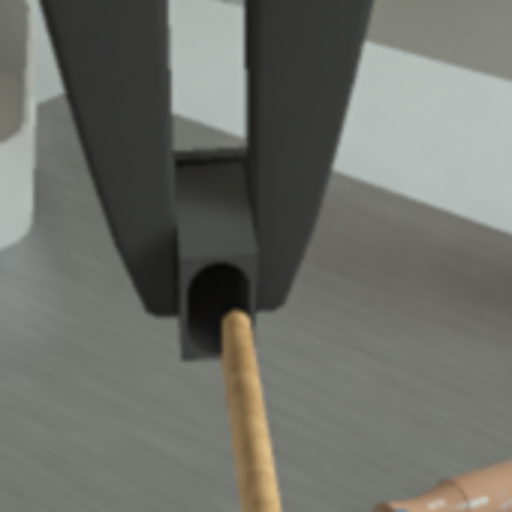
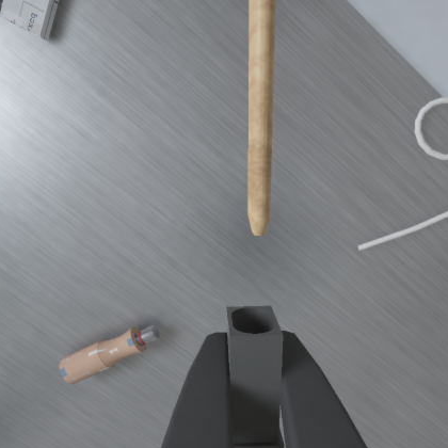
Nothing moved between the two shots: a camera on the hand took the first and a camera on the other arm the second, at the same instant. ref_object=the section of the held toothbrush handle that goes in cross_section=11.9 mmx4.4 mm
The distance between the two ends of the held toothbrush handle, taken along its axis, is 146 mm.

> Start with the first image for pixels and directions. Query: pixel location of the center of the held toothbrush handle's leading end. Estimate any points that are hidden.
(233, 331)

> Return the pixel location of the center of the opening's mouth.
(218, 309)

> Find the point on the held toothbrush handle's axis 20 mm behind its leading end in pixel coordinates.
(244, 402)

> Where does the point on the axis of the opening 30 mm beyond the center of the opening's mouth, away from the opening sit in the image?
(230, 402)

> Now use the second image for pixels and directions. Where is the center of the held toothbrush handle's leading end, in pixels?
(258, 232)

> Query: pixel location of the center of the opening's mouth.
(252, 319)

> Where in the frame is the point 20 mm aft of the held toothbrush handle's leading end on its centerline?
(259, 145)

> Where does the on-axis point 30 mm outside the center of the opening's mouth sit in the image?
(253, 218)

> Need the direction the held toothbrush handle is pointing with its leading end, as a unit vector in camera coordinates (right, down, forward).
[0.03, 0.94, 0.35]

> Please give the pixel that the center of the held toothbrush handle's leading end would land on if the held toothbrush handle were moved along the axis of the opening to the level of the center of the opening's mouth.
(256, 339)

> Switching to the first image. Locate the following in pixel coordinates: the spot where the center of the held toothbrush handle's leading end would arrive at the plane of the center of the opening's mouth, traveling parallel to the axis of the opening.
(220, 243)

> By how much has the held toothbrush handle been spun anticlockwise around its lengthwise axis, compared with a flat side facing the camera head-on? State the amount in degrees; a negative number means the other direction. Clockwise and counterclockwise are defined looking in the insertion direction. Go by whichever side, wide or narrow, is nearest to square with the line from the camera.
-9

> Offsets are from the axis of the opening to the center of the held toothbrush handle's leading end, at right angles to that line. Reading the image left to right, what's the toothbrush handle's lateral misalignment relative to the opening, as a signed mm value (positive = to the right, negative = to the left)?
+2.2 mm

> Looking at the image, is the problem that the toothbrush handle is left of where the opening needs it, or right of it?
It's right of it.

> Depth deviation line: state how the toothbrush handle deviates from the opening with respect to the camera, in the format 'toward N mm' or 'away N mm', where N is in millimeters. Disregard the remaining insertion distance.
toward 13.2 mm

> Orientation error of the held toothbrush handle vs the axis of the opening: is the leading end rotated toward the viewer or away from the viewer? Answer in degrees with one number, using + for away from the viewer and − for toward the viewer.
0

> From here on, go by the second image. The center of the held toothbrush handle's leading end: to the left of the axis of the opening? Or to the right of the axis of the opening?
right

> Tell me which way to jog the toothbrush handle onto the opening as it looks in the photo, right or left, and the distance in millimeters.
Left, 1.3 millimeters
